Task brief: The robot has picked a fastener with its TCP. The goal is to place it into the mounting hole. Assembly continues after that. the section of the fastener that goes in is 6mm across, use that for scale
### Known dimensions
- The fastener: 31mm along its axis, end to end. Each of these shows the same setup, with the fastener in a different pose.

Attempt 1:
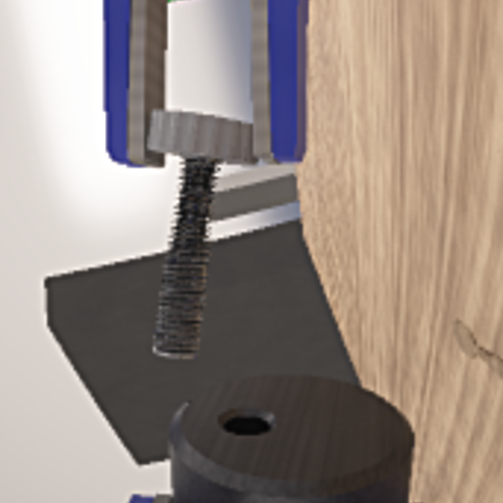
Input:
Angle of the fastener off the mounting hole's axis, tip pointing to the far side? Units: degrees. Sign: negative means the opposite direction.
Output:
-13
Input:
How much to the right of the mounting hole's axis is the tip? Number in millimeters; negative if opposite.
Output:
-9.3
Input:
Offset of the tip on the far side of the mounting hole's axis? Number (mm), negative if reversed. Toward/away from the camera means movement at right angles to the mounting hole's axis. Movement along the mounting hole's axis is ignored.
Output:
-1.2

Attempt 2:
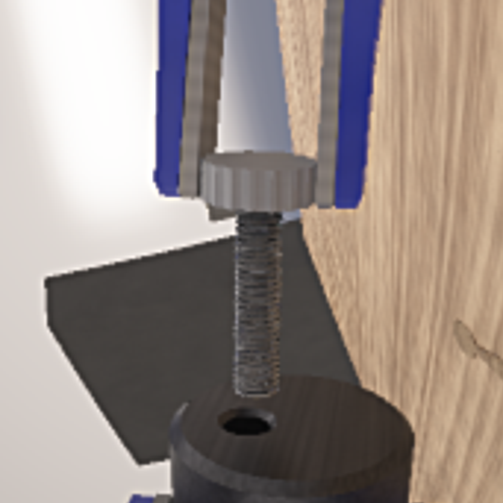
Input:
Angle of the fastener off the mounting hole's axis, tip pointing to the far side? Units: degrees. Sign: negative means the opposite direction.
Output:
0
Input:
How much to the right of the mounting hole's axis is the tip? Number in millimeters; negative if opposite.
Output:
+1.2
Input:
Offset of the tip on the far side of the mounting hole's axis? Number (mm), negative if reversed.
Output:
-1.5

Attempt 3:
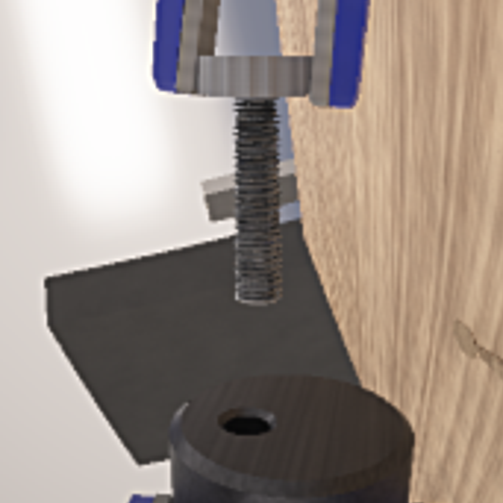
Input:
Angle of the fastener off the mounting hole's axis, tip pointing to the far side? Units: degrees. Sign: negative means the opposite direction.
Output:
-3
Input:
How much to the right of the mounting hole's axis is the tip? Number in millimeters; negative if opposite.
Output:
+1.3
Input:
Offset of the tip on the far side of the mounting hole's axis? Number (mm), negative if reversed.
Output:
-0.3

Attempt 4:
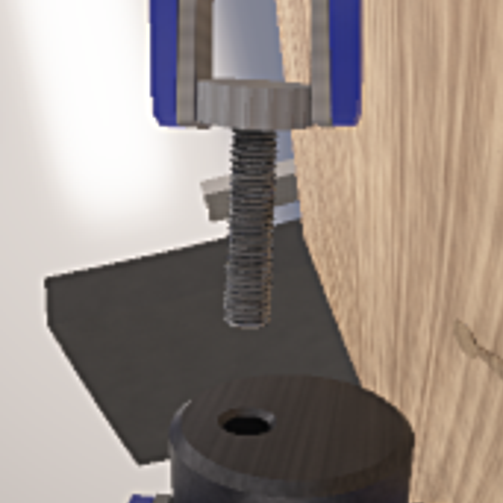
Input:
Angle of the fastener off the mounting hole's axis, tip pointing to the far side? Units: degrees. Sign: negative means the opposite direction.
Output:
0
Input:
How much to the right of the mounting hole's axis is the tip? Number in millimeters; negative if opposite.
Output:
-0.1

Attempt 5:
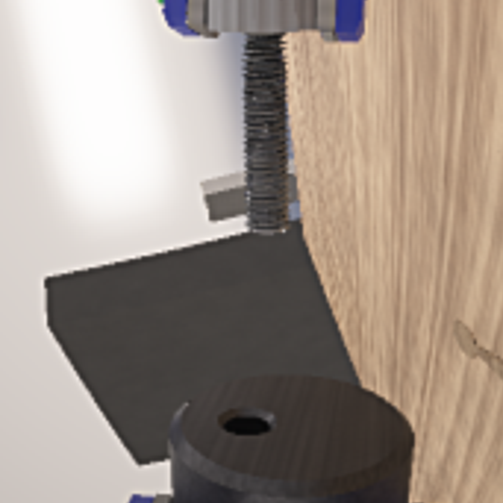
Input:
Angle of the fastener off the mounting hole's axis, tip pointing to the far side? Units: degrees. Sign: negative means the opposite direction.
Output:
+2
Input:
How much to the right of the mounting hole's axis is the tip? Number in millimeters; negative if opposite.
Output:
+2.3
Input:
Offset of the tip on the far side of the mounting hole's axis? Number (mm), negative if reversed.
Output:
+5.0

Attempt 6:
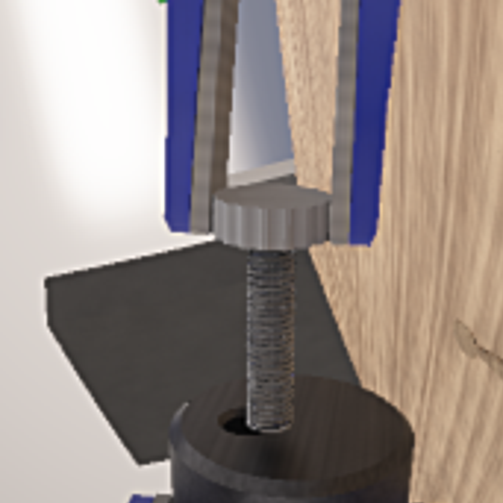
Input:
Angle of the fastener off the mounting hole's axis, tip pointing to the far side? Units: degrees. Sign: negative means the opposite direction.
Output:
0
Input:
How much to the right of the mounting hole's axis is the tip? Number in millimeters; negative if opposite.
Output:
+3.0
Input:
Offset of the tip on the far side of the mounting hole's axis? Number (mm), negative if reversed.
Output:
-3.8

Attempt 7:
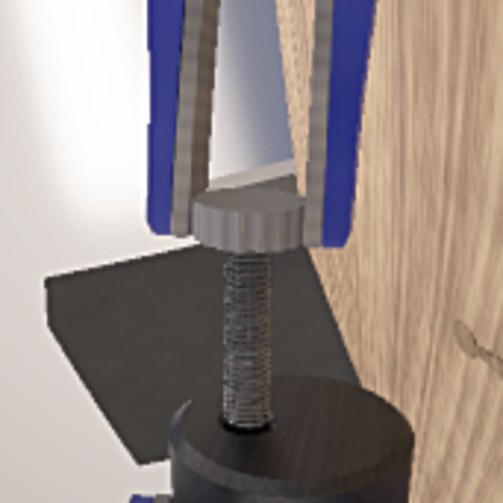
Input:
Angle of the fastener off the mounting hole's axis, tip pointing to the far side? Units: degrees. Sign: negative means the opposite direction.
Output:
0
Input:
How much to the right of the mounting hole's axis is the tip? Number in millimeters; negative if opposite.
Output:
0.0
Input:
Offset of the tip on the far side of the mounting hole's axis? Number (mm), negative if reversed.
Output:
0.0

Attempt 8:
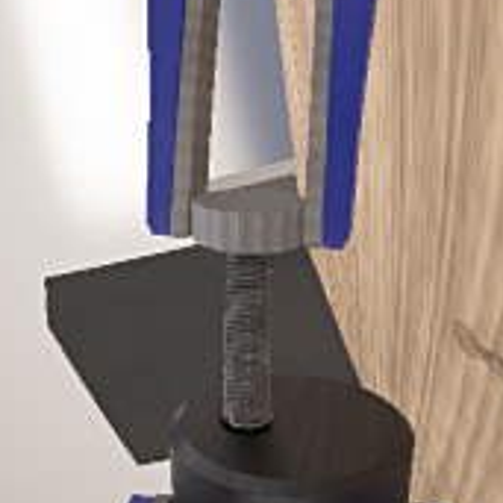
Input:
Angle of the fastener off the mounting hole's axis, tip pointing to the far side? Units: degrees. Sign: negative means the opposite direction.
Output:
0
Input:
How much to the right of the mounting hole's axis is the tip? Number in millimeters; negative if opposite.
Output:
0.0
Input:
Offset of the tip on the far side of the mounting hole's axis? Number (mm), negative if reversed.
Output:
0.0
